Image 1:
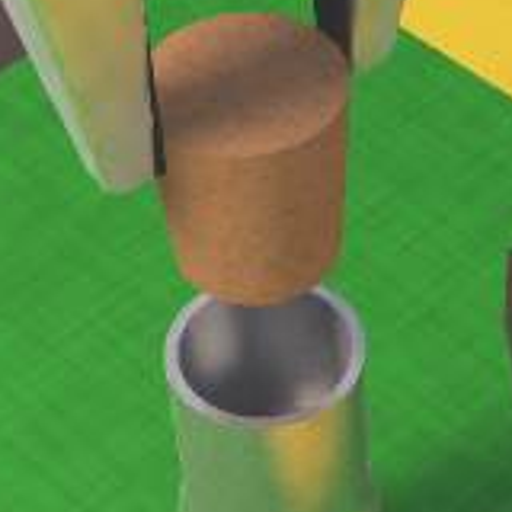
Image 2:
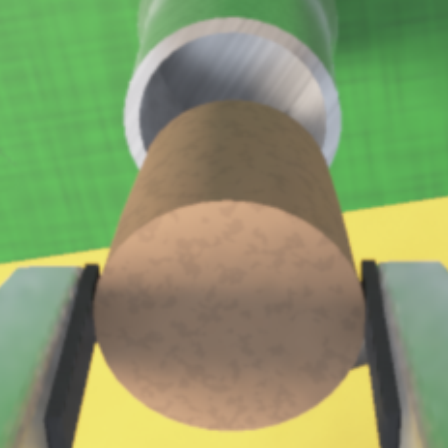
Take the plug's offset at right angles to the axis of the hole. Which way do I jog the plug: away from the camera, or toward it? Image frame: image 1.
toward
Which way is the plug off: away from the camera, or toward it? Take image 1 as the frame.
away
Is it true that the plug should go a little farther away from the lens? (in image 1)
No
